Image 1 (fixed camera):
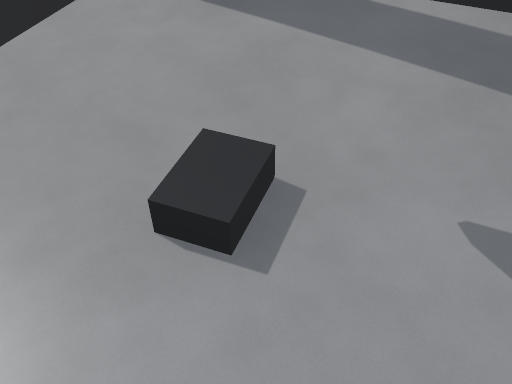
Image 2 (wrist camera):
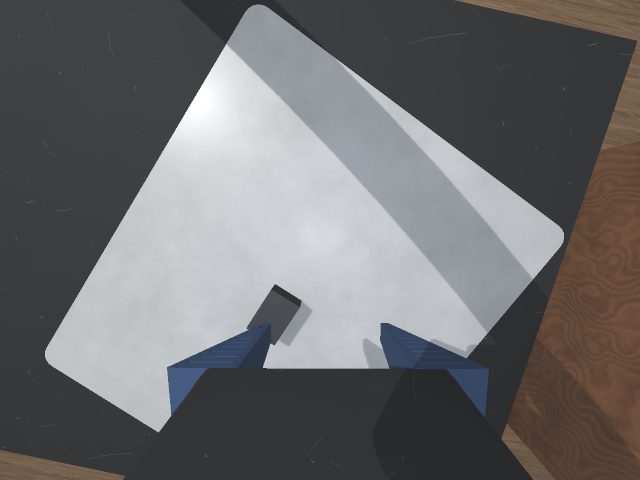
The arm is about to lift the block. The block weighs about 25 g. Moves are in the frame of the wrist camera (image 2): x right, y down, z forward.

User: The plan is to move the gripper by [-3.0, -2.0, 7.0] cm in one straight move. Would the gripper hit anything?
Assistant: No.

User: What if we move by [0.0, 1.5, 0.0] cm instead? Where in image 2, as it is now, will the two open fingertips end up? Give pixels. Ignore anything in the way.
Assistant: [271, 357] and [380, 358]

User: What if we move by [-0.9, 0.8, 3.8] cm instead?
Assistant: [270, 323] and [355, 322]

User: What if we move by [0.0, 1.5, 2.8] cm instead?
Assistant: [279, 337] and [369, 337]

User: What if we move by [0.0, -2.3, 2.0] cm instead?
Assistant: [277, 285] and [372, 285]
